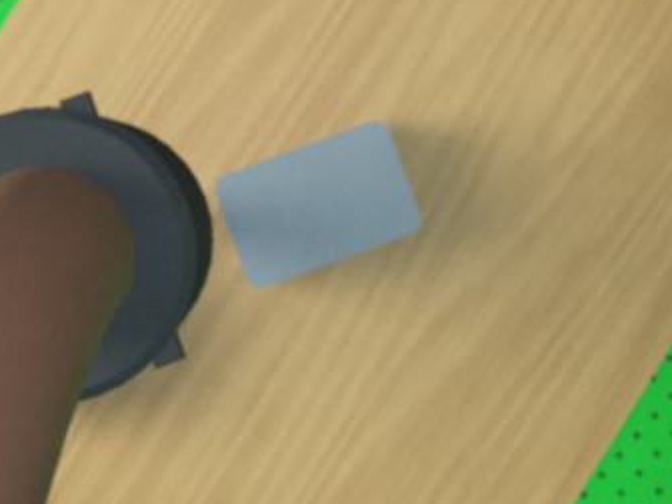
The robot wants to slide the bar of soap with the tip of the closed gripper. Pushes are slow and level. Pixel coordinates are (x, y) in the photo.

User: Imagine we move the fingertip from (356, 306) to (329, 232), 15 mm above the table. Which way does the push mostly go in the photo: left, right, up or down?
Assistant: up

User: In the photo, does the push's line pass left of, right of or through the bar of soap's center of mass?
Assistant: Through it

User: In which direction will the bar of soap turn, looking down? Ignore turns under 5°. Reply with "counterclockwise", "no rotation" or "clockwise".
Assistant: no rotation
